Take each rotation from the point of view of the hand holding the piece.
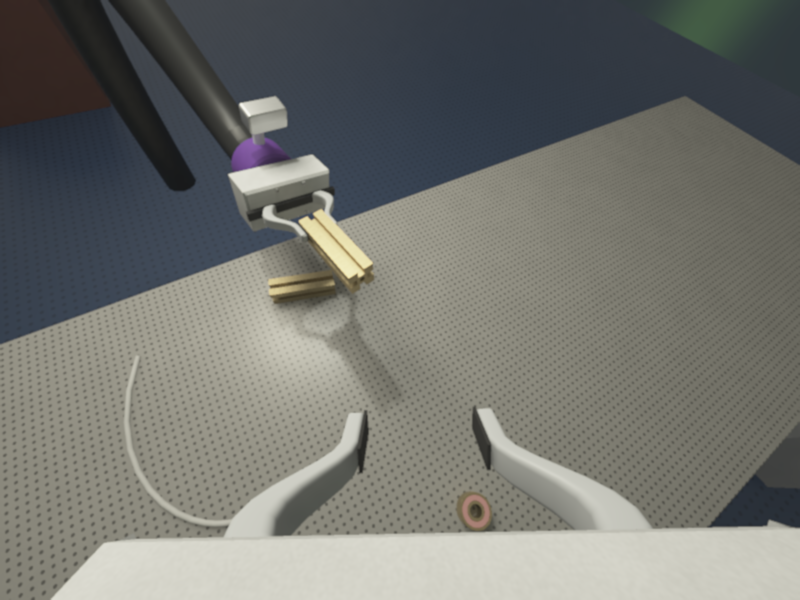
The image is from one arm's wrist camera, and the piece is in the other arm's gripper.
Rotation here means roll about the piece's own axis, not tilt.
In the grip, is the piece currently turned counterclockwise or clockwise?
Clockwise
